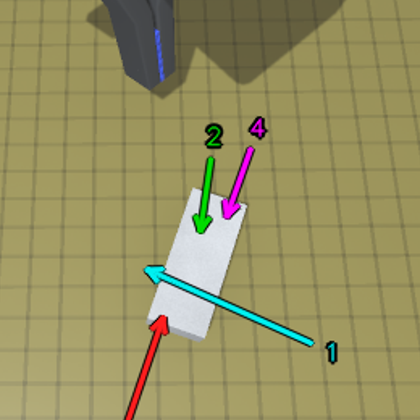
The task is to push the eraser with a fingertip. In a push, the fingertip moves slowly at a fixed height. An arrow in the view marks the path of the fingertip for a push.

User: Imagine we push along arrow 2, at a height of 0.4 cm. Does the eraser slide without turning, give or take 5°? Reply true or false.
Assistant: true

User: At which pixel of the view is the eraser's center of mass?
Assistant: (196, 264)

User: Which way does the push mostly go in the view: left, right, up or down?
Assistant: down
